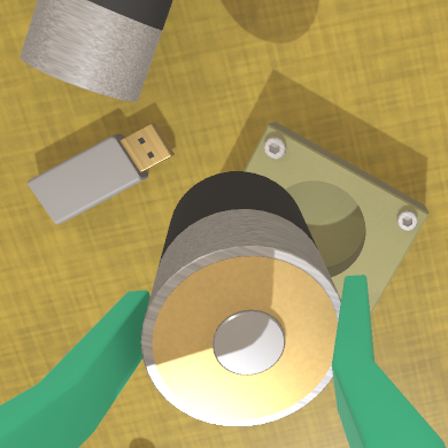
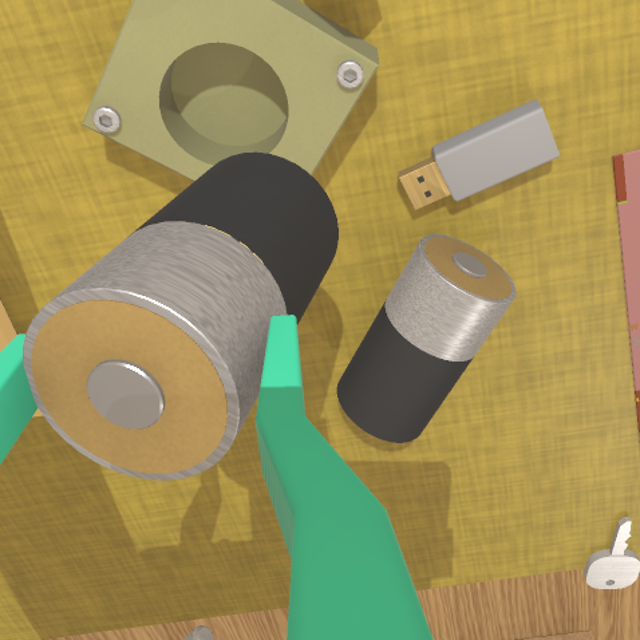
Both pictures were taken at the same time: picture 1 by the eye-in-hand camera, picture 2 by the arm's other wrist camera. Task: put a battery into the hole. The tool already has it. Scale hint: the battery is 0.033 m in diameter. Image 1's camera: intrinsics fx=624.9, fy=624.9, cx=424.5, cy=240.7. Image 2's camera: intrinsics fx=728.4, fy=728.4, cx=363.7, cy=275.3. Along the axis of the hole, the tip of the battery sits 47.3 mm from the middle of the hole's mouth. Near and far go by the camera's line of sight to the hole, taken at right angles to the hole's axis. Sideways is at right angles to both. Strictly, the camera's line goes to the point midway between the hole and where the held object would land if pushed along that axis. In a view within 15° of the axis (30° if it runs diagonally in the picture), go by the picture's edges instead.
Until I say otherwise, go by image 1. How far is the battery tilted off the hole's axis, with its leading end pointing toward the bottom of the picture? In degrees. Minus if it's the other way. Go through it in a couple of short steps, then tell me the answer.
Leading end at (239, 234)
50 mm back along its center line: (246, 314)
If it were straight, that would be at (181, 296)
The difference has a component of 22.1 px toward the bottom of the picture
At about 5.32 px/mm, that's 22.1 / 5.32 = 4.2 mm
Its tail end leans asin(4.2 / 50) = 5° that way, so its leading end points toward the top of the picture
Answer: -5

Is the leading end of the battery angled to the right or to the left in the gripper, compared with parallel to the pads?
Left

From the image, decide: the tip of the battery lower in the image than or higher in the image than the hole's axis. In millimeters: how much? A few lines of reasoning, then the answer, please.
Leading end at (239, 234), hole at (315, 231)
Gap along the axis ≈ 47.3 mm
Pushed straight in, it lands at (268, 203)
Its miss has a component of 28.5 px toward the top of the picture
Scale that way ≈ 2.98 px/mm
Offset = 28.5 / 2.98 = 9.6 mm
Answer: 9.6 mm higher

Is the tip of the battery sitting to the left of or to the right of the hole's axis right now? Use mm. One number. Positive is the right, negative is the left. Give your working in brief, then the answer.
Leading end at (239, 234), hole at (315, 231)
Gap along the axis ≈ 47.3 mm
Pushed straight in, it lands at (268, 203)
Its miss has a component of 45.3 px to the left
Scale that way ≈ 3.07 px/mm
Offset = 45.3 / 3.07 = 14.8 mm
Answer: -14.8
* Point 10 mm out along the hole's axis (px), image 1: (312, 237)
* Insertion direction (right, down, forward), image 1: [-0.09, -0.23, 0.97]
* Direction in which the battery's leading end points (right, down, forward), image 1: [-0.30, -0.30, 0.91]
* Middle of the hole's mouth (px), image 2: (224, 107)
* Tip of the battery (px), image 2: (264, 226)
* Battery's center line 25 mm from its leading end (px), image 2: (221, 278)
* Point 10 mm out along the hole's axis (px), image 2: (218, 121)
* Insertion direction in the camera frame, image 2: [-0.02, -0.53, 0.85]
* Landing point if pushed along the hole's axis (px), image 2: (282, 142)

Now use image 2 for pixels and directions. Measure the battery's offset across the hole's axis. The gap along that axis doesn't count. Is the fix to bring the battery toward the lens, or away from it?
Toward the lens, 4.0 mm.

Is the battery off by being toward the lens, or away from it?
Away from the lens, 4.0 mm.

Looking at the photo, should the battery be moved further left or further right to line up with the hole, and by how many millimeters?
Further left, 17.1 mm

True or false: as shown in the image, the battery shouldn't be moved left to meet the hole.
False
